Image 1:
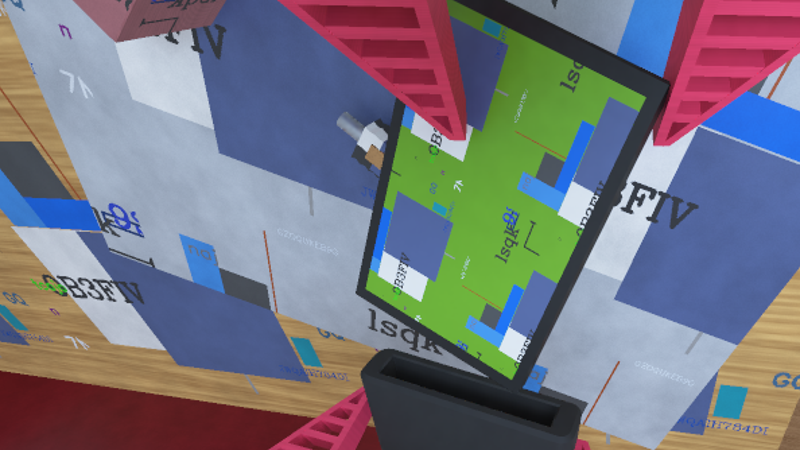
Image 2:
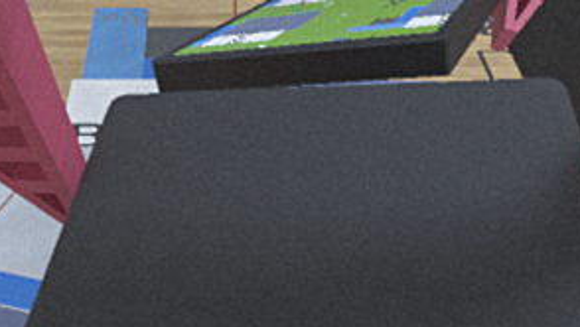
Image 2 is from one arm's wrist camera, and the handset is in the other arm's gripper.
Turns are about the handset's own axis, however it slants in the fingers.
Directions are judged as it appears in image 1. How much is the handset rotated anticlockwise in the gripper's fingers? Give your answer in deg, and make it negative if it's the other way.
-21.5

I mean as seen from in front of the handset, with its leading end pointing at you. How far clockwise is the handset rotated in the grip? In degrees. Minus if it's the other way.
-21.5

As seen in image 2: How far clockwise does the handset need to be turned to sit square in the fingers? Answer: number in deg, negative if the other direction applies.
21.5

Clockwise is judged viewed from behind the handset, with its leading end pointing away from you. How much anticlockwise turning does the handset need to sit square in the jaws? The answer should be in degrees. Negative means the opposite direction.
21.5
